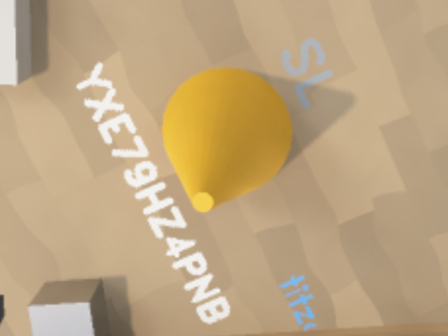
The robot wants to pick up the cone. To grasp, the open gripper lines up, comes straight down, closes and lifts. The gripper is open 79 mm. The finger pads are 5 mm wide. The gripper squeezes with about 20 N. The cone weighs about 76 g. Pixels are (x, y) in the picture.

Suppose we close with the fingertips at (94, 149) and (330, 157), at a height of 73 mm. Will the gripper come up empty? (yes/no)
yes
